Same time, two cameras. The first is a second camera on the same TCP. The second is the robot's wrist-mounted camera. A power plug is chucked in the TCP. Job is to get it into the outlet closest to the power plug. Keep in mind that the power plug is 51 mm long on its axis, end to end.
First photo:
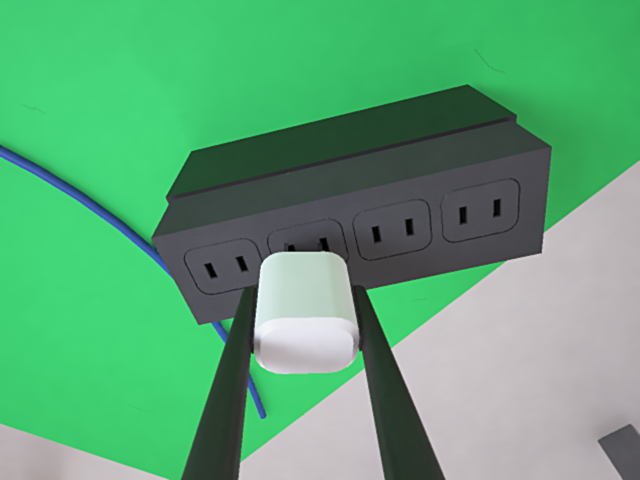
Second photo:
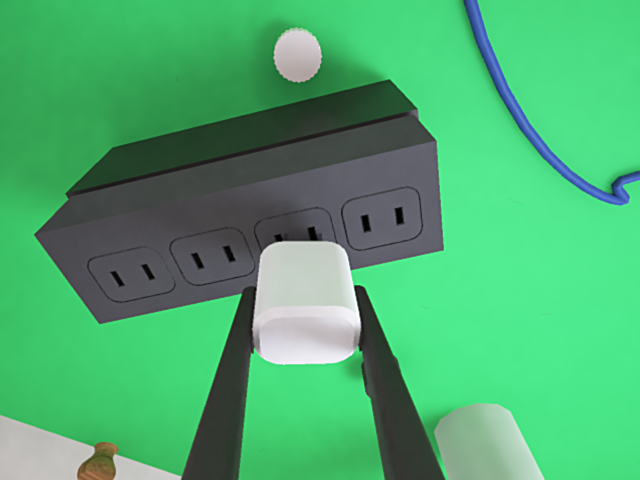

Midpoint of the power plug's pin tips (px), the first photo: (302, 249)
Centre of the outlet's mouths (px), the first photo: (308, 249)
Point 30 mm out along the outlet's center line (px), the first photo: (311, 301)
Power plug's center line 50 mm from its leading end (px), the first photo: (306, 349)
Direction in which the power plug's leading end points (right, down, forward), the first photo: [-0.06, -0.54, 0.84]
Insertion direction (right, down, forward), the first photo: [-0.06, -0.54, 0.84]
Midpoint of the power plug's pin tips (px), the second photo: (302, 240)
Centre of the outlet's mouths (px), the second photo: (296, 239)
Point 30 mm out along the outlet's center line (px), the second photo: (297, 290)
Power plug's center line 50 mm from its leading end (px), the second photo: (307, 338)
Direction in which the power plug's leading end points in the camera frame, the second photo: [-0.06, -0.54, 0.84]
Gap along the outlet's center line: 0.2 mm
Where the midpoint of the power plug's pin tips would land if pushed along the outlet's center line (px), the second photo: (302, 239)
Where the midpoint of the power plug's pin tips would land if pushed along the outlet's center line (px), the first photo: (302, 249)
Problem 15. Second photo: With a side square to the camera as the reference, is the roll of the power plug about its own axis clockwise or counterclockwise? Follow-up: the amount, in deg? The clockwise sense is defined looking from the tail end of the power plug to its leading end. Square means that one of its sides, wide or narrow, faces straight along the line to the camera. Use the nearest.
Clockwise, 3°
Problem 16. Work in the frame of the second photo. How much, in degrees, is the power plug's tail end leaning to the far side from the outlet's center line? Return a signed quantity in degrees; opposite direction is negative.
0
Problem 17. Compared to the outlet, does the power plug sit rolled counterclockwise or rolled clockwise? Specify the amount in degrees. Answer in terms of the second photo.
Clockwise, 15°
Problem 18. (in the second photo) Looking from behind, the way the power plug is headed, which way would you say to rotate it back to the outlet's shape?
Counterclockwise.
